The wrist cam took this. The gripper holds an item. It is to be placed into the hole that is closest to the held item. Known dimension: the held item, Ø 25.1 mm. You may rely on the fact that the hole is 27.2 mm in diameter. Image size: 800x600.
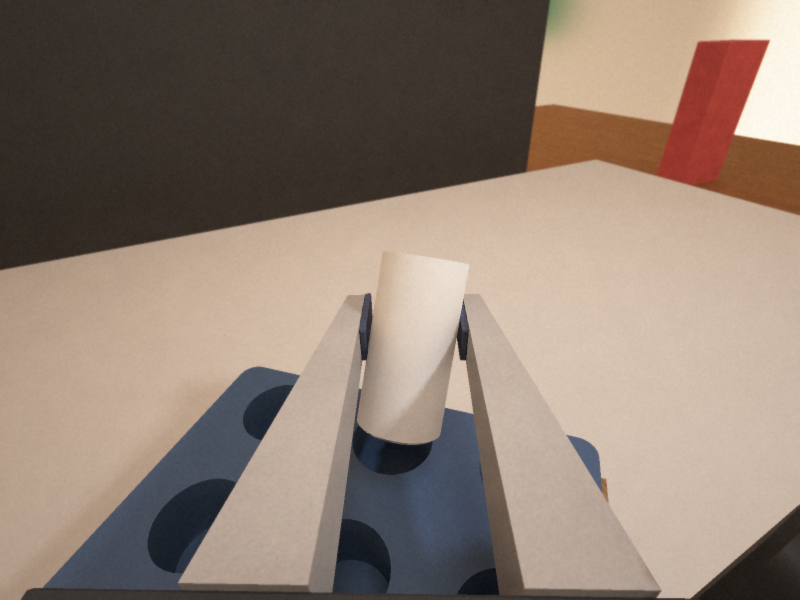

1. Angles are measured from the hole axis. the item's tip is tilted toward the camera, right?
yes
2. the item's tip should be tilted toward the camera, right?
no
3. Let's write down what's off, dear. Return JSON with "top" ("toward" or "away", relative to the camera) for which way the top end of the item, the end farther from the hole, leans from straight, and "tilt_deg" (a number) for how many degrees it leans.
{"top": "away", "tilt_deg": 28}
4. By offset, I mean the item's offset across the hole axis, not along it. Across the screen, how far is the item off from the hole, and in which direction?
2.0 mm to the right
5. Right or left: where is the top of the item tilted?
right
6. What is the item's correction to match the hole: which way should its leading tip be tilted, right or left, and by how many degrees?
Right, 11 degrees
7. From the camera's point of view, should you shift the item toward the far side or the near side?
The far side
